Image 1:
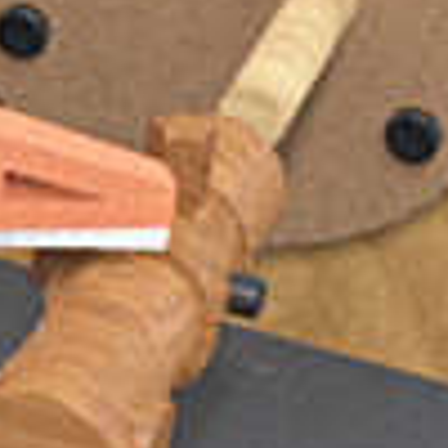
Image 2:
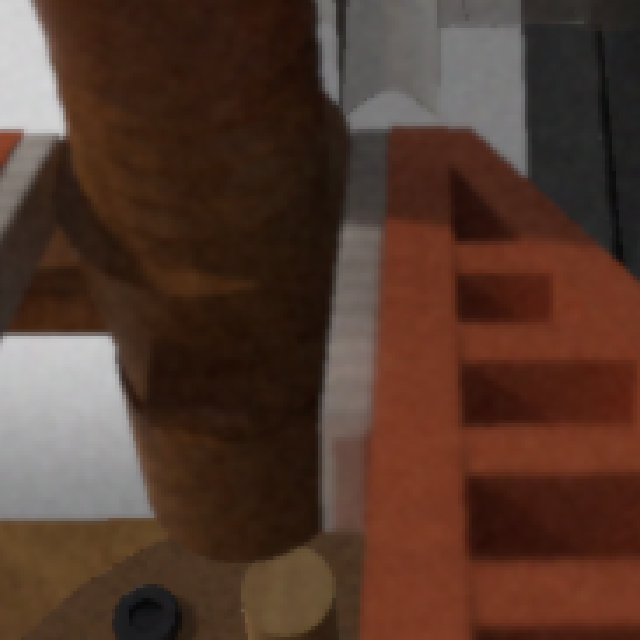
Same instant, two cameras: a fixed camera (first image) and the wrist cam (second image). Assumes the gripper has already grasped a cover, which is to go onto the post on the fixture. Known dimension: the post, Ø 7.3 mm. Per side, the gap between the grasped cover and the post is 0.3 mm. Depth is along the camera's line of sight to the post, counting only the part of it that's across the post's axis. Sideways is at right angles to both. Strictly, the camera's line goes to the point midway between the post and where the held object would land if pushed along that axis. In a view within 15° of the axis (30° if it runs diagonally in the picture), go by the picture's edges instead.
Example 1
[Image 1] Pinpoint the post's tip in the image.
(251, 119)

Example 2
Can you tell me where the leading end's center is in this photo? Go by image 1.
(215, 177)

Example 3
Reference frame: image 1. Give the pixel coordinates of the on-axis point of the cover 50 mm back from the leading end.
(89, 383)

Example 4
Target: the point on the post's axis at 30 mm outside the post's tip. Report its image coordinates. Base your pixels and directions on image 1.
(181, 233)

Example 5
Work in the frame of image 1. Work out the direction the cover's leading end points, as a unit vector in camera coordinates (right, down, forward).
[0.34, -0.30, 0.89]

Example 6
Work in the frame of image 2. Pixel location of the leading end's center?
(249, 464)

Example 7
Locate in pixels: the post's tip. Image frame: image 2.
(287, 589)

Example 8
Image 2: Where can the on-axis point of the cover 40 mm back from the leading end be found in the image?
(195, 106)

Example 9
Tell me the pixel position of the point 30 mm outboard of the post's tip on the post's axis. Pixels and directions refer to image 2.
(260, 388)

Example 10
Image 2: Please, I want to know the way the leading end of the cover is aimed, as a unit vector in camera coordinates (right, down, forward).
[0.00, 0.72, 0.69]

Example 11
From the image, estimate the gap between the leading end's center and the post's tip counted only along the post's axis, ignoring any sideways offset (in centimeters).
1.9 cm

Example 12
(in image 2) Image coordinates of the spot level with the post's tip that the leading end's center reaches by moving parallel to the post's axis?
(267, 583)

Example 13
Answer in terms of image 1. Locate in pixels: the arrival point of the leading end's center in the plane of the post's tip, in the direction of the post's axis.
(258, 106)

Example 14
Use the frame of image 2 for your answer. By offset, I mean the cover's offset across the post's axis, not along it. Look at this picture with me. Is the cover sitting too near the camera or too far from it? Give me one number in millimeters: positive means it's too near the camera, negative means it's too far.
-1 mm

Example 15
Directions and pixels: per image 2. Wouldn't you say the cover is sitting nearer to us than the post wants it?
No

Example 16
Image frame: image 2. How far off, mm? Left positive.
2 mm

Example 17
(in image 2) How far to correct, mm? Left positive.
-2 mm
